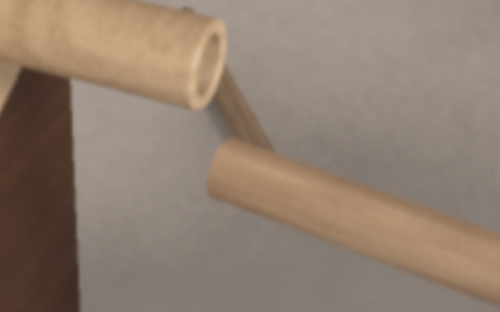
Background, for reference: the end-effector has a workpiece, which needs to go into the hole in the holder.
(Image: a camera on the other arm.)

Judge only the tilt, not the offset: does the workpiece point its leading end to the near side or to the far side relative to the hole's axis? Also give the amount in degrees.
far side, 7°
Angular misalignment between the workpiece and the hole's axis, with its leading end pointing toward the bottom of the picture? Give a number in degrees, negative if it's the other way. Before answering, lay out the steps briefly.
Leading end at (222, 168)
30 mm back along its center line: (443, 249)
If it were straight, that would be at (454, 231)
The difference has a component of 19.3 px toward the bottom of the picture
At about 8.38 px/mm, that's 19.3 / 8.38 = 2.3 mm
Its tail end leans asin(2.3 / 30) = 4° that way, so its leading end points toward the top of the picture
Final answer: -4
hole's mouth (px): (210, 65)
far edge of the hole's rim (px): (219, 69)
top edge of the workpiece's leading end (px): (232, 137)
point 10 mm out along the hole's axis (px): (283, 83)
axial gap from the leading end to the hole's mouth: 5.0 mm
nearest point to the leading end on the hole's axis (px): (246, 74)
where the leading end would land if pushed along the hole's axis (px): (186, 158)
